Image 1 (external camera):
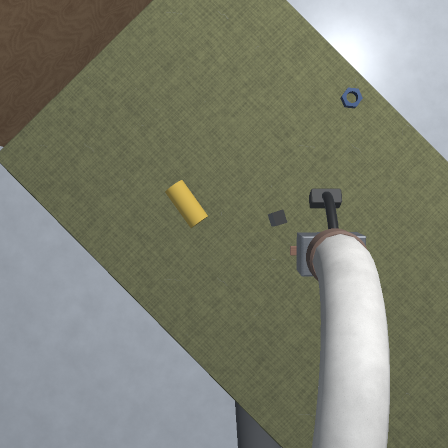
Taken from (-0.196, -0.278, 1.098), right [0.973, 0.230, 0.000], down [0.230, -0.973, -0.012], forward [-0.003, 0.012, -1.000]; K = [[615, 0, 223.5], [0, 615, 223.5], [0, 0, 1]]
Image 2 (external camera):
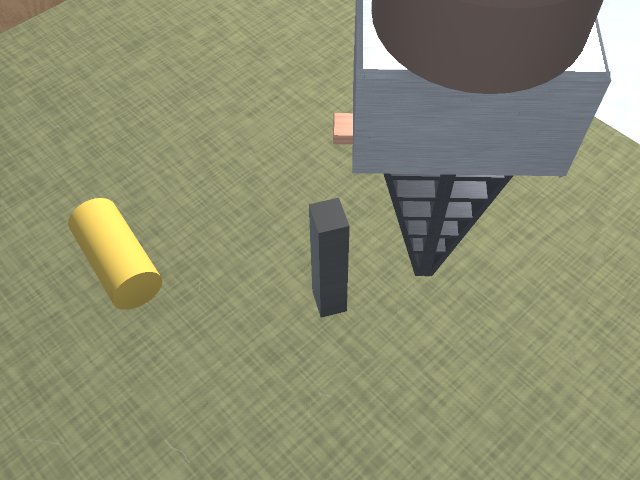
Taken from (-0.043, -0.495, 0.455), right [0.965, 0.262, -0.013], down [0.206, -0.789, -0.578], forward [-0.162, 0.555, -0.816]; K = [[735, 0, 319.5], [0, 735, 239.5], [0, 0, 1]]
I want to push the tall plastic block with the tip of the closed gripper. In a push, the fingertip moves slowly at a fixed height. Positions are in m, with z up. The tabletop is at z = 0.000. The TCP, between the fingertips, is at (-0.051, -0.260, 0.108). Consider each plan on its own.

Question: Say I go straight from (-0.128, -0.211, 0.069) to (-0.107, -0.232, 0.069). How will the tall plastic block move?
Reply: It starts to tip over.

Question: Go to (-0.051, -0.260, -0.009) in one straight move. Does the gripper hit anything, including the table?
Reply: Yes.
